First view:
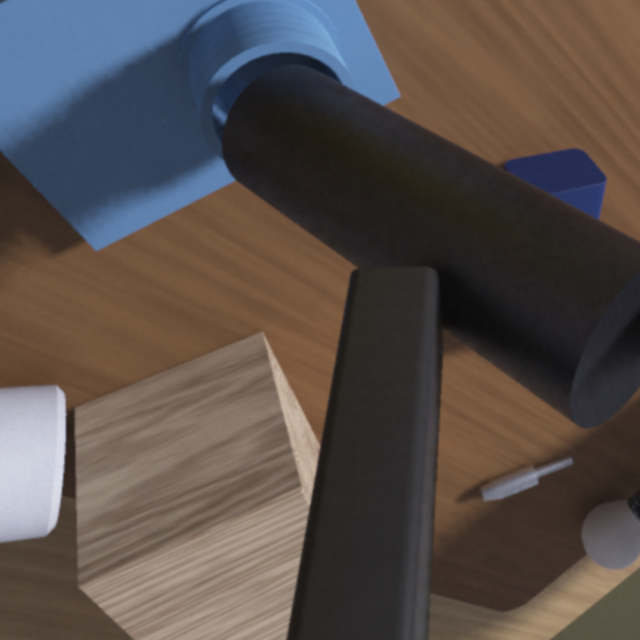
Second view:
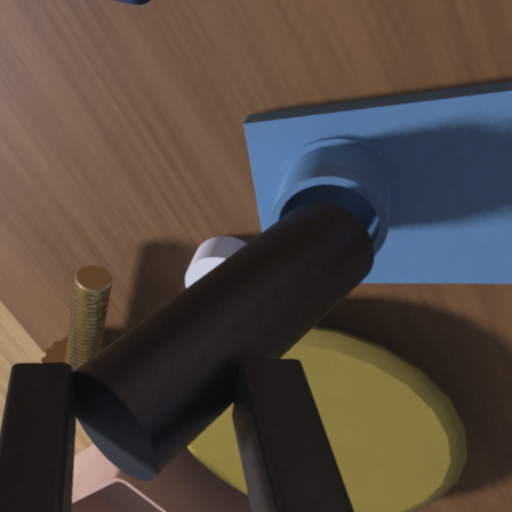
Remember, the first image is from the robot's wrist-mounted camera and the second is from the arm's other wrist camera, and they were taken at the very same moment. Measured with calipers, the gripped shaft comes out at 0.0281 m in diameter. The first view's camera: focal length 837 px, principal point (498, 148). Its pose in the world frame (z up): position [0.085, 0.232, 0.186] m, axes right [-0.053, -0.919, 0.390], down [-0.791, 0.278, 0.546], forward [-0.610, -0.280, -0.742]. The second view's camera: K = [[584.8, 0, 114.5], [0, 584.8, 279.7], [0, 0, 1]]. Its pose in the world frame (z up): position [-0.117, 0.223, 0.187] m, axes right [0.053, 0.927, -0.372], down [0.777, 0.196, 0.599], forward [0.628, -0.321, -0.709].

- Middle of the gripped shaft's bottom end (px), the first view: (282, 129)
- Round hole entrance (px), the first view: (281, 111)
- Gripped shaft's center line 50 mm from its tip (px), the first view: (451, 233)
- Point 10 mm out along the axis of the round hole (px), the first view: (291, 136)
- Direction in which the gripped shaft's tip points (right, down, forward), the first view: [-0.73, -0.37, 0.57]
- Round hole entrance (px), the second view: (326, 226)
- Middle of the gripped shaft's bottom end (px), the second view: (327, 244)
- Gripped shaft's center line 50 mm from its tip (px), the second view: (219, 334)
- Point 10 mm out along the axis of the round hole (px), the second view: (322, 245)
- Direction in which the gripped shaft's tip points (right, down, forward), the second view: [0.72, -0.48, 0.51]
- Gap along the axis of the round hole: 8 mm
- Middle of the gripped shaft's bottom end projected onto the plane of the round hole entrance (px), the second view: (330, 229)
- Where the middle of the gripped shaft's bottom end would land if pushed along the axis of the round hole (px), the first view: (275, 109)

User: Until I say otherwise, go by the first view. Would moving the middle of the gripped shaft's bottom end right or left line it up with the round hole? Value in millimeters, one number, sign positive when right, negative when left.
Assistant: 1

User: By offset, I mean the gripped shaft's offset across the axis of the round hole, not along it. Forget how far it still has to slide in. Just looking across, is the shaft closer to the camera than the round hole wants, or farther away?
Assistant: closer

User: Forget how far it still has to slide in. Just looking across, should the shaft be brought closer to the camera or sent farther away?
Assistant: farther away

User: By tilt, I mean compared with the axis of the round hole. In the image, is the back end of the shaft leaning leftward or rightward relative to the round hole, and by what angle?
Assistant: Rightward, 24°

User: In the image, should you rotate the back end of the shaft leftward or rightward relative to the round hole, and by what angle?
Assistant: Leftward, 24°

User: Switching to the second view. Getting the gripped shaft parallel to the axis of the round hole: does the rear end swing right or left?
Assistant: Right
